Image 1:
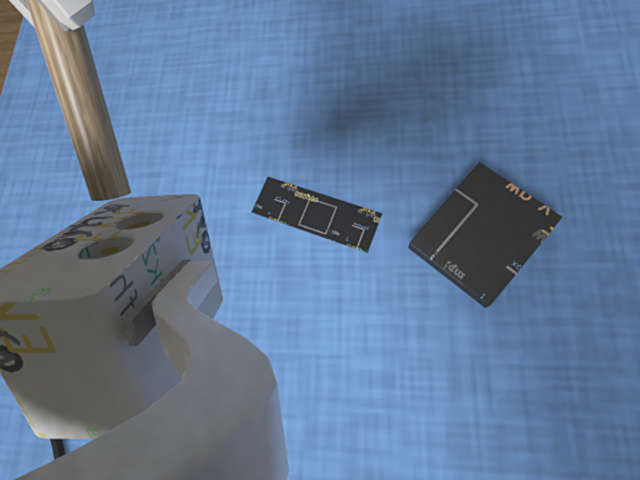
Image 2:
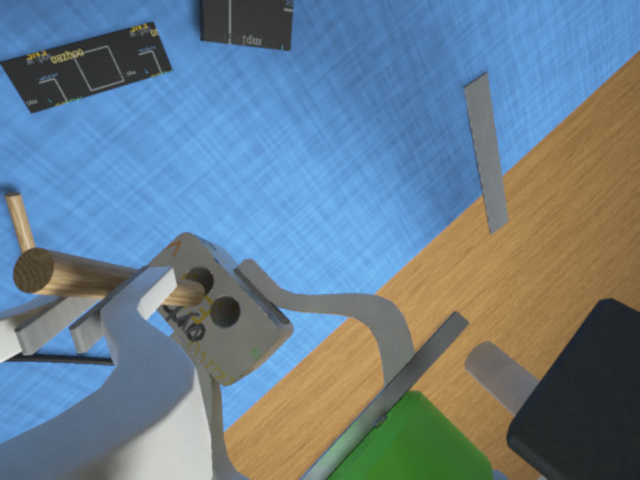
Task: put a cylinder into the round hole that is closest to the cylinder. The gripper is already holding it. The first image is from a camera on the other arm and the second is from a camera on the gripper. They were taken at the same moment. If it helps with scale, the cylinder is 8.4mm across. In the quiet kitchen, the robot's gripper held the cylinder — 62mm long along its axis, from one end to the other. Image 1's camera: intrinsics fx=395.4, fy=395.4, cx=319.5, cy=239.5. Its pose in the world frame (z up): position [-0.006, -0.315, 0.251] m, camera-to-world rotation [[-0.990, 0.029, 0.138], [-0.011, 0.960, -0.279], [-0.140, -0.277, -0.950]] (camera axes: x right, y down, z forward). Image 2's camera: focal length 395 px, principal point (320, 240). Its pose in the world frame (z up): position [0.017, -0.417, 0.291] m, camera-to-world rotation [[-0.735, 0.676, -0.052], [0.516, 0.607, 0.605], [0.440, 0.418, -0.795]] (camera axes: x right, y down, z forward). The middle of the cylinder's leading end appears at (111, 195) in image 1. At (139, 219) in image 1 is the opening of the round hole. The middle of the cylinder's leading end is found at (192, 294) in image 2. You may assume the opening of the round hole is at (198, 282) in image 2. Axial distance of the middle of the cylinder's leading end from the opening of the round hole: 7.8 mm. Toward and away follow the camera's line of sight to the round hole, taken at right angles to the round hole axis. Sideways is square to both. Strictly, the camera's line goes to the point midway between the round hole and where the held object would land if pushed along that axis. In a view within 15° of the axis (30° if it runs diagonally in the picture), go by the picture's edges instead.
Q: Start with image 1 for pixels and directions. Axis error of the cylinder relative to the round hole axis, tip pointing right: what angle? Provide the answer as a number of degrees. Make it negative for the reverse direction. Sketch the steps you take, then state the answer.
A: Tip at (111, 195)
30 mm back along its center line: (67, 50)
If it were straight, that would be at (63, 49)
The difference has a component of 3.4 px right
At about 5.78 px/mm, that's 3.4 / 5.78 = 0.6 mm
Its tail end leans asin(0.6 / 30) = 1° that way, so its tip points left
Final answer: -1
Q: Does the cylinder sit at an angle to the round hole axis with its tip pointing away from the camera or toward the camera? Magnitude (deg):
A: toward, 4 deg
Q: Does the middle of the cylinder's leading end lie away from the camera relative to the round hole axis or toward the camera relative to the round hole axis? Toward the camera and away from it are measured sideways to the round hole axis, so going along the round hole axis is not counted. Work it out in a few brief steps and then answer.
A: Image 1: tip at (111, 195), round hole at (139, 219)
Image 2: tip at (192, 294), round hole at (198, 282)
Let g be the gap along the axis, d the offset away from image 1's camera, and s the offset to the right in image 1
s ≈ -4.1 mm
In image 1 it looks 6.6 mm out along the axis: 0.95 g + 0.31 d + 0.01 s = 6.6
In image 2 it looks 0.9 mm out along the axis: 0.38 g + 0.92 d - 0.04 s = 0.9
Solving: g = 7.8 mm, d = -2.4 mm
Final answer: toward
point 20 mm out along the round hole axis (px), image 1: (113, 136)
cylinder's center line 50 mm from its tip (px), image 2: (83, 277)
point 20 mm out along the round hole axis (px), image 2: (172, 277)
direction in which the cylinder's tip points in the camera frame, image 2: [0.15, 0.20, 0.97]
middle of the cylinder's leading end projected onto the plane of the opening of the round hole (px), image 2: (201, 294)
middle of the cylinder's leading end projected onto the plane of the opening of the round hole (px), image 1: (121, 227)
